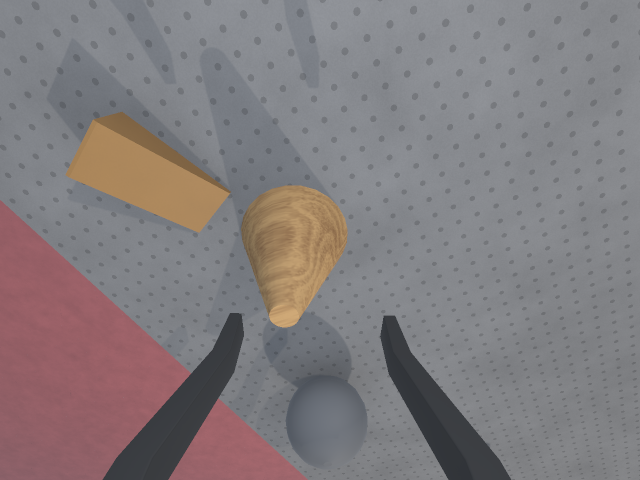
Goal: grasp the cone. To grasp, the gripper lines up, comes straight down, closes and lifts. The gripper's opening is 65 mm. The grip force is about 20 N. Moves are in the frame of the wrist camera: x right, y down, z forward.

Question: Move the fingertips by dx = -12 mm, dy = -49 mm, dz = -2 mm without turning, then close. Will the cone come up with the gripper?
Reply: No.
